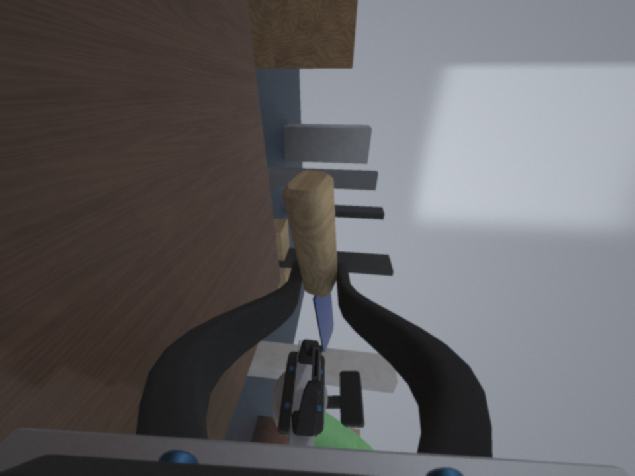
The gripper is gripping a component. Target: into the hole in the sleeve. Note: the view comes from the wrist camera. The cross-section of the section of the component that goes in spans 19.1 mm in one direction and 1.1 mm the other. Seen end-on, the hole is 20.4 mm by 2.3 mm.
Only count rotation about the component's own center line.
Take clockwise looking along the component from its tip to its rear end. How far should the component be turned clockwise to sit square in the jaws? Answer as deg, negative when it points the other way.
+20
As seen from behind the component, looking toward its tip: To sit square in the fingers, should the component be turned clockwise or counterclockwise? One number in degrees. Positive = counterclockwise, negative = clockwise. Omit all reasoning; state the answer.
+20
